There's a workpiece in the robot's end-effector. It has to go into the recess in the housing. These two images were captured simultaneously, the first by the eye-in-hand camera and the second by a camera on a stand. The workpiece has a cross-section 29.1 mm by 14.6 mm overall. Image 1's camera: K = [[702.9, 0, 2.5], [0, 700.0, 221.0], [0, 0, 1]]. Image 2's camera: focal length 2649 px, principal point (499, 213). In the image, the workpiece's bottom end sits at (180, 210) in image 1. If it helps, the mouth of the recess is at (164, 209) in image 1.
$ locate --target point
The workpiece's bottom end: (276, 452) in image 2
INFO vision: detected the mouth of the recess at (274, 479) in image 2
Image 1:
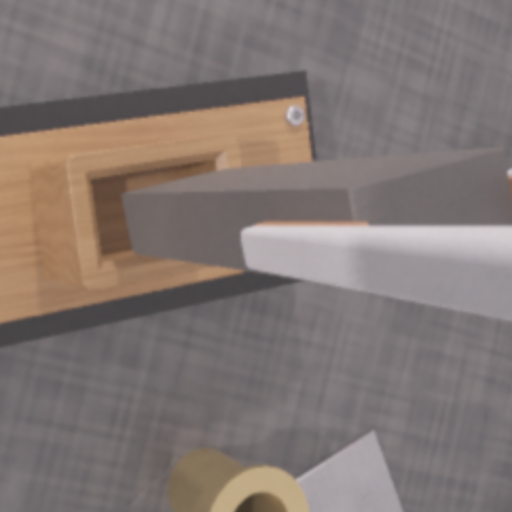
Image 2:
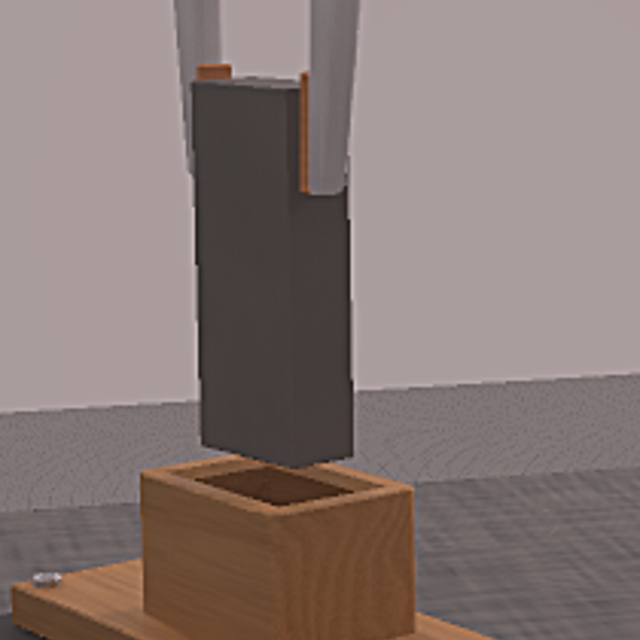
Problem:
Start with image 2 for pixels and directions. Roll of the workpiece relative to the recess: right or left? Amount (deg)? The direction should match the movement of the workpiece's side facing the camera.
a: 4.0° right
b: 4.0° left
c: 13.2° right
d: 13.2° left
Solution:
a

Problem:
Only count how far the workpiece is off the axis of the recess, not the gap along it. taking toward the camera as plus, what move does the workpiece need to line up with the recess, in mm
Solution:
-1 mm

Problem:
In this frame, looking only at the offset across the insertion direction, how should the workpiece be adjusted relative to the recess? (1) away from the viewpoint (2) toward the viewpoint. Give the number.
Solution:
1
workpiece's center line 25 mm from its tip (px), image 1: (243, 211)
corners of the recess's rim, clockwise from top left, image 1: (93, 178), (220, 159), (230, 239), (105, 263)
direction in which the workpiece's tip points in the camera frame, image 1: [-0.28, -0.03, 0.96]
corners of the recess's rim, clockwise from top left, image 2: (179, 471), (268, 456), (372, 486), (281, 503)
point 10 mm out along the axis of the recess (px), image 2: (273, 428)
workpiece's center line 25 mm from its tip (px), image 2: (273, 323)
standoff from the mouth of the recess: 6 mm
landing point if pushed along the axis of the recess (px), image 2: (277, 480)
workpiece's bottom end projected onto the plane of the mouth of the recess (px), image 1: (168, 209)
